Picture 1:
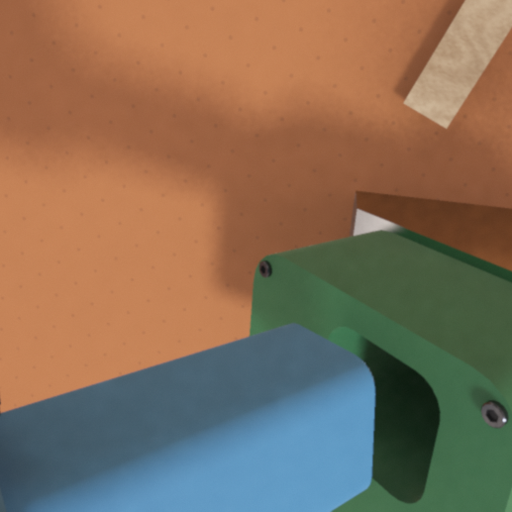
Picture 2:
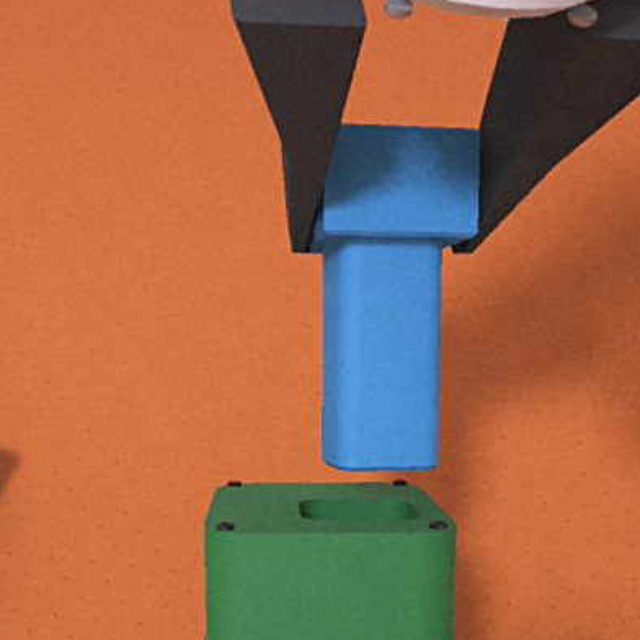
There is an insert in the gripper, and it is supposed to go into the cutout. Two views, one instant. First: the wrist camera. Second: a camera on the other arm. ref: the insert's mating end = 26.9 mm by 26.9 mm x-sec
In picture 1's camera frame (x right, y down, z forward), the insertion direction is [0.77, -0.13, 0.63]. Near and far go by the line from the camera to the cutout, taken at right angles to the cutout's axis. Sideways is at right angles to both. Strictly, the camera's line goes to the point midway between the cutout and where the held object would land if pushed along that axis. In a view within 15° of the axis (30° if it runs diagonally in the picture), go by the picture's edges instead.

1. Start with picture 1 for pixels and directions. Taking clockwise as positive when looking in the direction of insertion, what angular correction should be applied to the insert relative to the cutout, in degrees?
8°
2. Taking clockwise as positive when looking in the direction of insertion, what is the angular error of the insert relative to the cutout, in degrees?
-8°
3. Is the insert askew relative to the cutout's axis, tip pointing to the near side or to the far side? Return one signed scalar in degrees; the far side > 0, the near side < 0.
-1
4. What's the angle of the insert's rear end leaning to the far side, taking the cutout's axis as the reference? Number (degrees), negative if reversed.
+1
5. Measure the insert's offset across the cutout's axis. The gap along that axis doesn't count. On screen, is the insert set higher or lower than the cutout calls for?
higher
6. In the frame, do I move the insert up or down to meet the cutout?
down
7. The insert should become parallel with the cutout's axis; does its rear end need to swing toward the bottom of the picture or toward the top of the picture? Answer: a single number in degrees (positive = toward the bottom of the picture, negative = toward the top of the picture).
+2
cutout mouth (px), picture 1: [371, 411]
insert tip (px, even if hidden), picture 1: [328, 399]
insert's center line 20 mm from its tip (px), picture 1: [241, 438]
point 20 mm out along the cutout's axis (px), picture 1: [299, 452]
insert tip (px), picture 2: [378, 466]
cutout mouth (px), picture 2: [357, 508]
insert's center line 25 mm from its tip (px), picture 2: [379, 371]
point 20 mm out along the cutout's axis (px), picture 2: [357, 433]
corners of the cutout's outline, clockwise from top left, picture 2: [297, 499], [406, 498], [424, 520], [301, 520]
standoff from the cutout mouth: 10.9 mm
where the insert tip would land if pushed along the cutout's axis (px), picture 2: [377, 506]
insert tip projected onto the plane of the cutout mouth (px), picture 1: [365, 381]
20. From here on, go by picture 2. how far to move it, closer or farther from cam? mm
closer, 3.5 mm
